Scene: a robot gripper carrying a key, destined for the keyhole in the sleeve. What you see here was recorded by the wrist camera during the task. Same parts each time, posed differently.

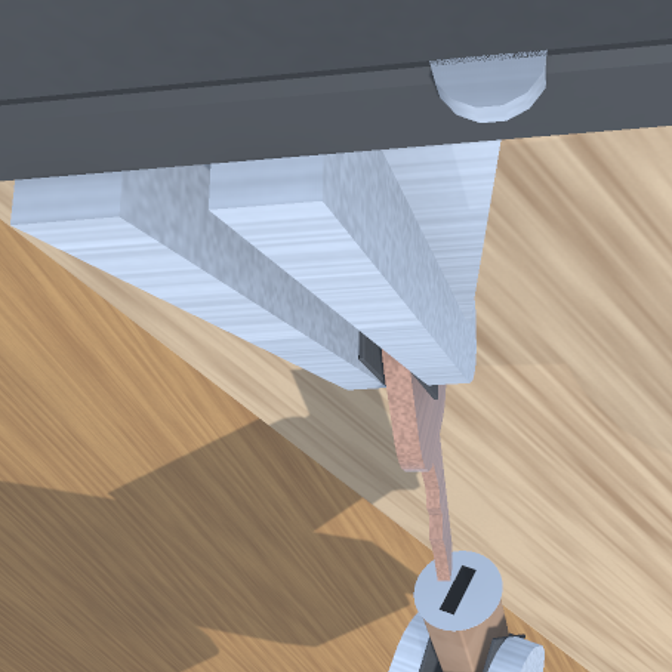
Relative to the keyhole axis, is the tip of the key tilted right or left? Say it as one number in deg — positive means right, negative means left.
-7.7
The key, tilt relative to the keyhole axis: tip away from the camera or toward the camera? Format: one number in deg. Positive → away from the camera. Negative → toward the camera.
-15.1
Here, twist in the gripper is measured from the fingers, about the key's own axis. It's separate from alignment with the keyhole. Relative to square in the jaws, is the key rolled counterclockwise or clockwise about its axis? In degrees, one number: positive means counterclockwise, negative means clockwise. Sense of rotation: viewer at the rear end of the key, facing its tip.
0.4
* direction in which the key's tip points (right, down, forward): [0.05, 0.85, 0.52]

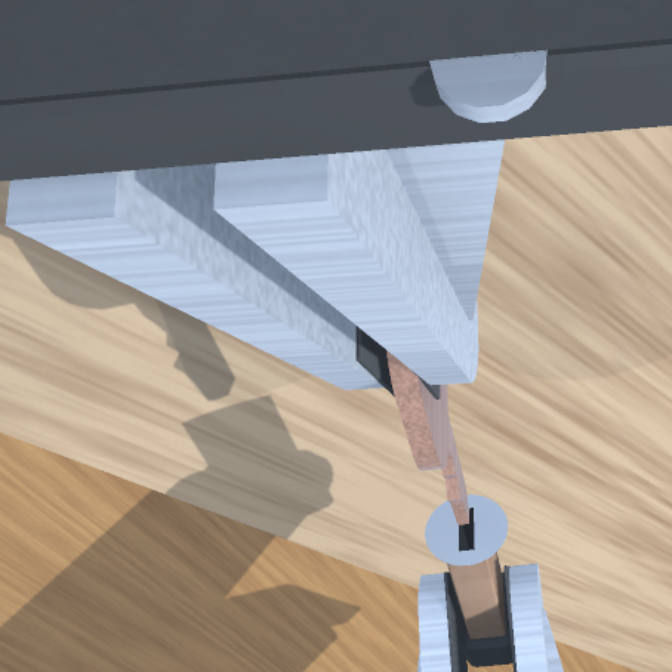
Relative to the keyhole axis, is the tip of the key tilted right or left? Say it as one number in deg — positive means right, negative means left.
0.0
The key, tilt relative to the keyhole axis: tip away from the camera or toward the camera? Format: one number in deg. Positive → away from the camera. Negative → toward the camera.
0.1
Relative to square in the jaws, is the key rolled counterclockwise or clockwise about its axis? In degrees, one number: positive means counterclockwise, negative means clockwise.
4.2
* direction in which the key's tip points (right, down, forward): [0.10, 0.66, 0.74]

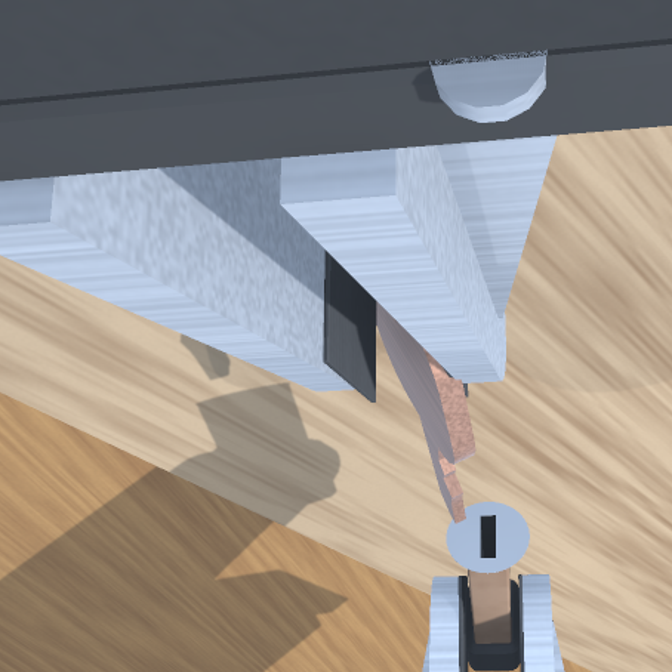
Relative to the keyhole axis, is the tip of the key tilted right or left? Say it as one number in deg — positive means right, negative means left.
4.7
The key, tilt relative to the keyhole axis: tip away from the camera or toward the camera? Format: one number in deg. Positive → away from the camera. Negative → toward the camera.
0.0
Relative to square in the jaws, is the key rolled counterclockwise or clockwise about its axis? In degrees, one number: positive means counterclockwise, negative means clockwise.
27.9
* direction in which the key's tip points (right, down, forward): [0.10, 0.66, 0.75]

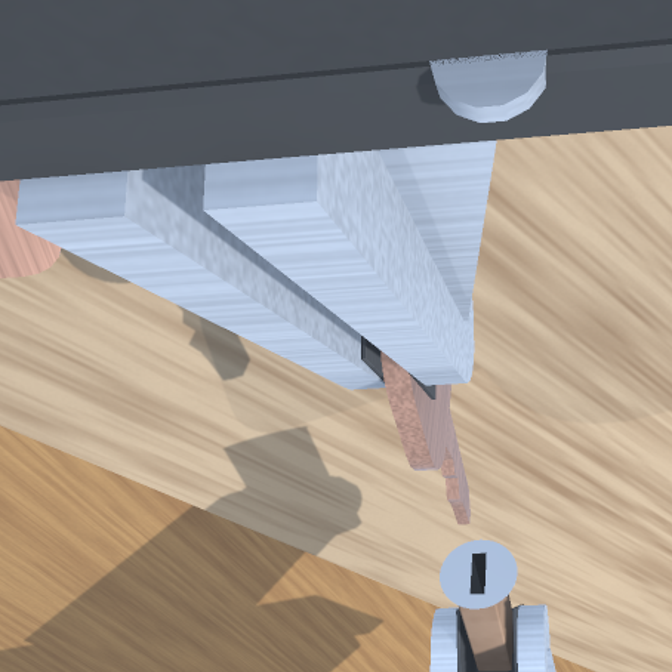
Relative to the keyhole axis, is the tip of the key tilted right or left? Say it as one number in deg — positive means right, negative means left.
0.0
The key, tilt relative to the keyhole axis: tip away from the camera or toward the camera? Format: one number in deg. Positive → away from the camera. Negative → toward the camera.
0.0
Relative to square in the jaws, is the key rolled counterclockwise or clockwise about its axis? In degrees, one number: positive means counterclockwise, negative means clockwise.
0.0
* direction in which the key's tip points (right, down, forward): [0.10, 0.66, 0.74]

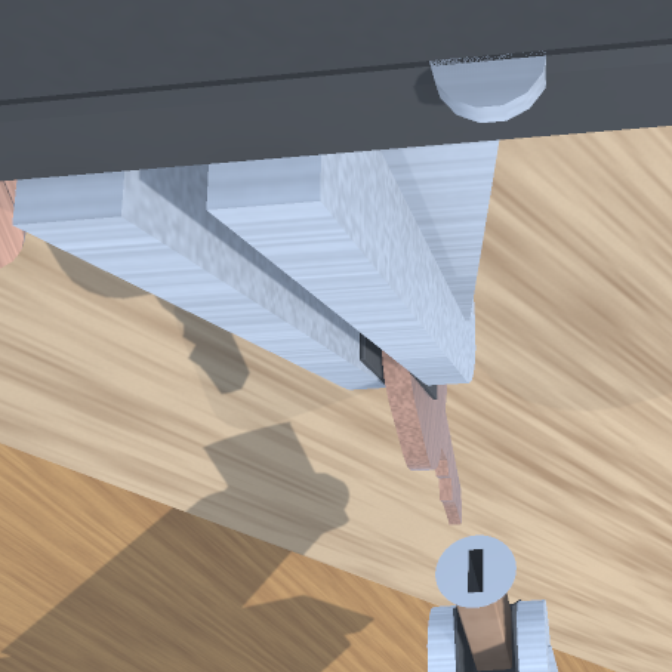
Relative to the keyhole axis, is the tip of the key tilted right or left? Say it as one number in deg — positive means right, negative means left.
-2.0
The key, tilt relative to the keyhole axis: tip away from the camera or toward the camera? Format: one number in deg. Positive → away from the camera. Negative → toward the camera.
-0.5
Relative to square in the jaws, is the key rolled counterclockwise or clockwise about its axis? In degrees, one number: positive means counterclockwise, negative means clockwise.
0.0
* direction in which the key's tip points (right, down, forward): [0.07, 0.67, 0.74]

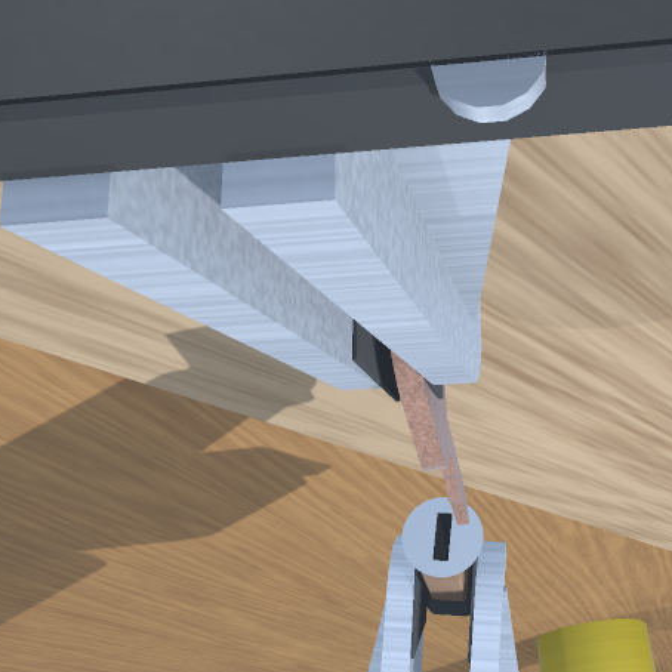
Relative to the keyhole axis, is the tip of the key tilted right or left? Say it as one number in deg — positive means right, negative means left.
6.3
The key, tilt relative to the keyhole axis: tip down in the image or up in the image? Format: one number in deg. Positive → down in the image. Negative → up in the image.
18.9
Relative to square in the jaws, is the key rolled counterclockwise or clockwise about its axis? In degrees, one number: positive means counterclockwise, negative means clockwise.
7.0
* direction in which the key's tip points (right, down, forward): [0.10, 0.66, 0.74]

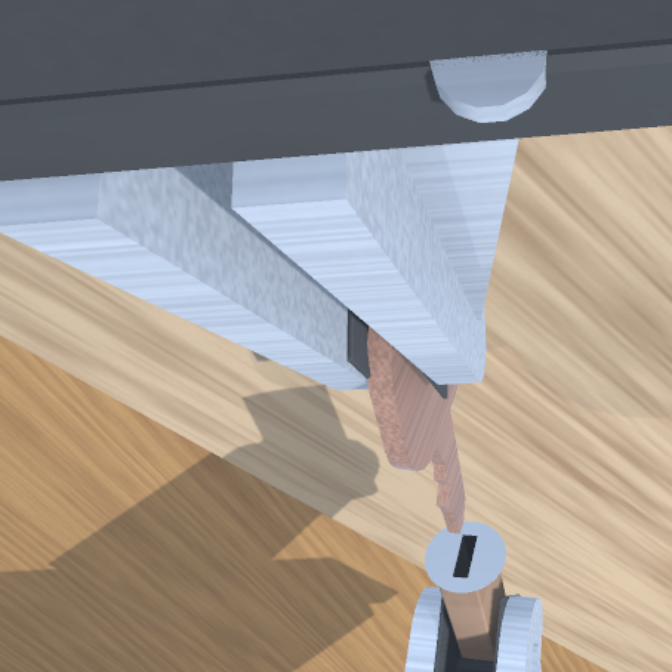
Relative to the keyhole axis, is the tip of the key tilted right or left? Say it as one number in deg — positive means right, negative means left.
-2.6
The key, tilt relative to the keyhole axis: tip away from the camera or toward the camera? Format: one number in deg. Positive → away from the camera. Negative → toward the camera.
-1.8
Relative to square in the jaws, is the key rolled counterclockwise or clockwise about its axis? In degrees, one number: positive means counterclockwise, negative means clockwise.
-10.7
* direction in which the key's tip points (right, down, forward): [0.07, 0.70, 0.71]

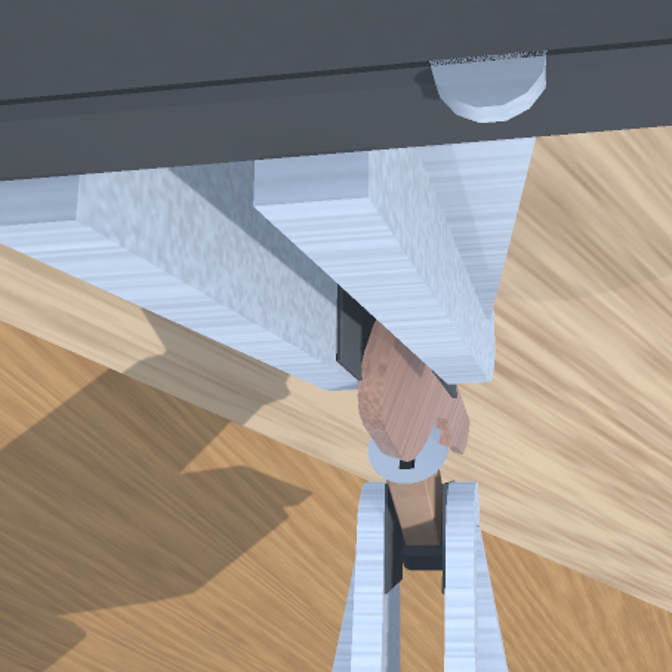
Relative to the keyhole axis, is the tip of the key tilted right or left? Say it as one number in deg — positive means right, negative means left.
5.5
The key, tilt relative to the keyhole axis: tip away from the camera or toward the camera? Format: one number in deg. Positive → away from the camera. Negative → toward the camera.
10.4
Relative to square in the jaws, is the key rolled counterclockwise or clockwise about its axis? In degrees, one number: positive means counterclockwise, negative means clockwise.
-18.1
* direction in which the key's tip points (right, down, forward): [0.08, 0.39, 0.92]
